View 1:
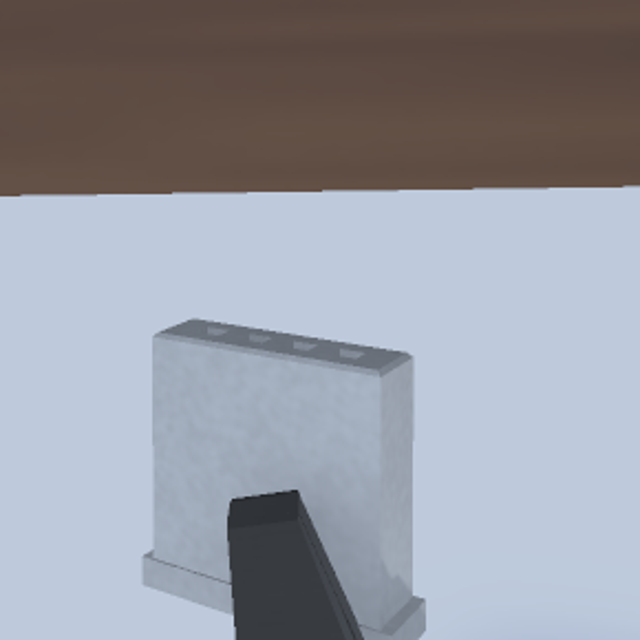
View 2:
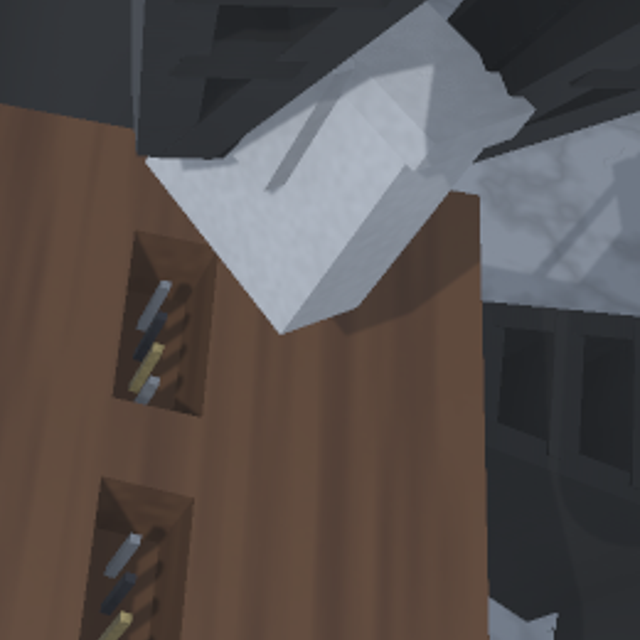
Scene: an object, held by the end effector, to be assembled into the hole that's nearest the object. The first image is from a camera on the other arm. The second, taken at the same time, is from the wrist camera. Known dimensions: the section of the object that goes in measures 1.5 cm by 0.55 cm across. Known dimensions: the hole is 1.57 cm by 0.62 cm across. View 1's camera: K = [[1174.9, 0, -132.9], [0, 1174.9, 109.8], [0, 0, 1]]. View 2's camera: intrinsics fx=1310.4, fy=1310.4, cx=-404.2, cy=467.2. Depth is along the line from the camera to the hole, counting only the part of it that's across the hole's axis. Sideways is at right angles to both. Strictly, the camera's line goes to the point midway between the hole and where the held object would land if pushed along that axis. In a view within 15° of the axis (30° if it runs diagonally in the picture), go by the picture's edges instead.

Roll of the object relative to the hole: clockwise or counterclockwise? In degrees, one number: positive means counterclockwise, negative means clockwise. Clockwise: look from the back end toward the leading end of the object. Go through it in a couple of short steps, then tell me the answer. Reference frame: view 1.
Across its leading end, its midline runs from [172, 324] to [397, 361]
Matched to the hole, that would run from [159, 341] to [398, 342]
So it's rolled about 38° counterclockwise
So: 38
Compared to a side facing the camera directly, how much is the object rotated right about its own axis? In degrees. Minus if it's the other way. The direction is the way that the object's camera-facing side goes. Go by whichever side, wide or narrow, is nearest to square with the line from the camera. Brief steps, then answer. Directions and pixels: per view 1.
Across its leading end, its midline runs from [172, 324] to [397, 361]
Square to the camera, that would run from [158, 334] to [404, 349]
So it's rolled about 24° left
So: -24
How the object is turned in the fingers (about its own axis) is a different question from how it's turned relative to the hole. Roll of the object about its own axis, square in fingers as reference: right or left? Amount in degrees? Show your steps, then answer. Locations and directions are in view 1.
Across its leading end, its midline runs from [172, 324] to [397, 361]
Square in the fingers, that would run from [158, 334] to [404, 350]
So it's rolled about 23° left
So: Left, 23°
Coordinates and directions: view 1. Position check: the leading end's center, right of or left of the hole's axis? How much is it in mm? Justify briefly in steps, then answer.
Leading end at [277, 341], hole at [237, 146]
Gap along the axis ≈ 12.6 mm
Pushed straight in, it lands at [276, 147]
Its miss has a component of 38.9 px right
Scale that way ≈ 16.37 px/mm
Offset = 38.9 / 16.37 = 2.4 mm
So: Right, 2.4 mm
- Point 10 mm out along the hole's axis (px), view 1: [238, 299]
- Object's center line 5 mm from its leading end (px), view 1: [277, 417]
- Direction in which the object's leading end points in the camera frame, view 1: [-0.02, -1.00, -0.06]
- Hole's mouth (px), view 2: [167, 319]
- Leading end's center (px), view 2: [245, 235]
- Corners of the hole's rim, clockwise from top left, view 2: [135, 230], [218, 247], [202, 417], [112, 397]
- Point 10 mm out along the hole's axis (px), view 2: [219, 232]
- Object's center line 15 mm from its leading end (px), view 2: [356, 56]
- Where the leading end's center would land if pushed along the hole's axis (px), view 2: [175, 346]
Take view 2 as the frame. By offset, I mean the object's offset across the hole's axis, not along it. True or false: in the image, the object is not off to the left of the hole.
True
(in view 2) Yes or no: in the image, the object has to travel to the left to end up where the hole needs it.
Yes
